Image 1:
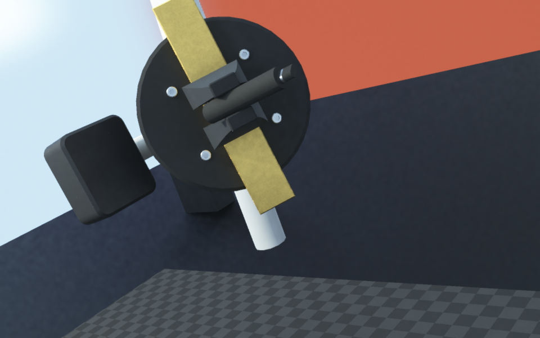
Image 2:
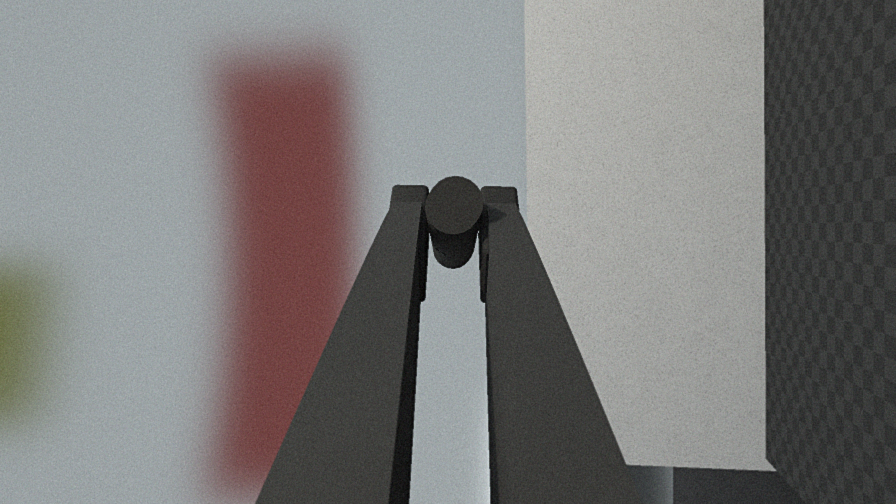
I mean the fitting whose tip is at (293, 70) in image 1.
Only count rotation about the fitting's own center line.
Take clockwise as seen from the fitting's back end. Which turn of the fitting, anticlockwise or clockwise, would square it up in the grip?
Anticlockwise
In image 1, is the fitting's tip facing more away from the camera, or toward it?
Toward
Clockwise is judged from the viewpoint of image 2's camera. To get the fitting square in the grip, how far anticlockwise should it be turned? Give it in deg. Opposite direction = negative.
32
